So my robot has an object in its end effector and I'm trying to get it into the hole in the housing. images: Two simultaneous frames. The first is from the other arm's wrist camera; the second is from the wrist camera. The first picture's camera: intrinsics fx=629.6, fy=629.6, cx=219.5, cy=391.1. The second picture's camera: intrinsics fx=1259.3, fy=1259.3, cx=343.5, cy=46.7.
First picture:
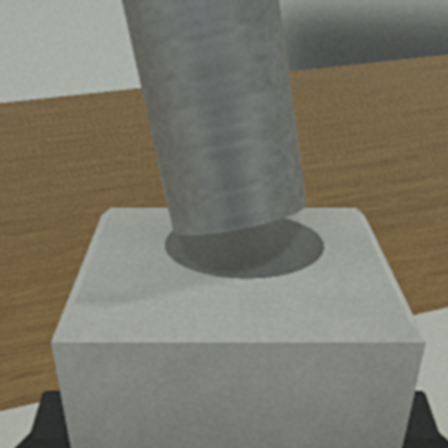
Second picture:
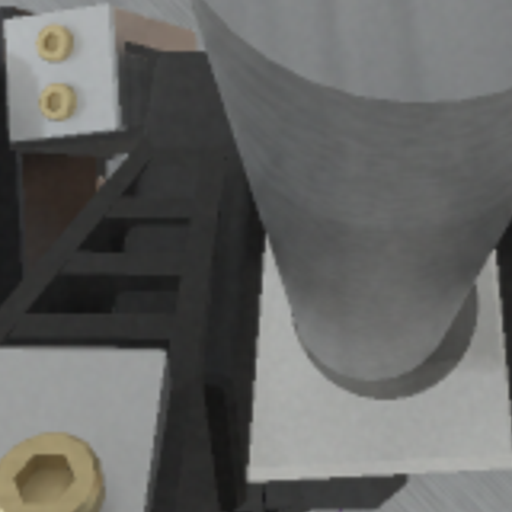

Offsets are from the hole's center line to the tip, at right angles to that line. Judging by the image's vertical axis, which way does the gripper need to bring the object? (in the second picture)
Down
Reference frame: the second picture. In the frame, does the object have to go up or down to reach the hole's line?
It has to go down in the frame.
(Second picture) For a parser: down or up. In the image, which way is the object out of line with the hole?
up
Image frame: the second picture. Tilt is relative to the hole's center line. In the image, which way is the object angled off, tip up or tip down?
Tip down
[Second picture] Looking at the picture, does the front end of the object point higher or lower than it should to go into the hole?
lower
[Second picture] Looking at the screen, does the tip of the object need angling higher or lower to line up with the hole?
Higher
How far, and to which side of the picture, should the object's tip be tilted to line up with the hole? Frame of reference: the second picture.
11° to the right
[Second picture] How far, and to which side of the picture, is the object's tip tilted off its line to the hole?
11° to the left
